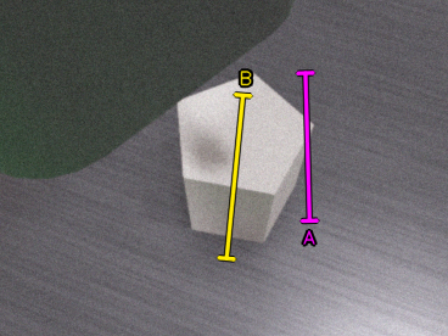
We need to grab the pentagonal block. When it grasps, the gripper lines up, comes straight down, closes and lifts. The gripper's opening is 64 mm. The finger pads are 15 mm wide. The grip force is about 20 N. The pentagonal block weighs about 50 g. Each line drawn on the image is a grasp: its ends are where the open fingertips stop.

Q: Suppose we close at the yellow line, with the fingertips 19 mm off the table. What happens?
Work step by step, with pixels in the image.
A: Open fingertips: [226, 258] and [242, 95]
Way in: clear.
The fingers overlap it by 26 mm from their tips.
Width at the pads: 41 mm
Once gripped, the pads press on it head-on.
Weight: about 50 g
Center of mass: [238, 165], 2 mm horizontally from the middle of where it's gripped
The pads can hold that.
Answer: It's held firmly, and lifts cleanly.
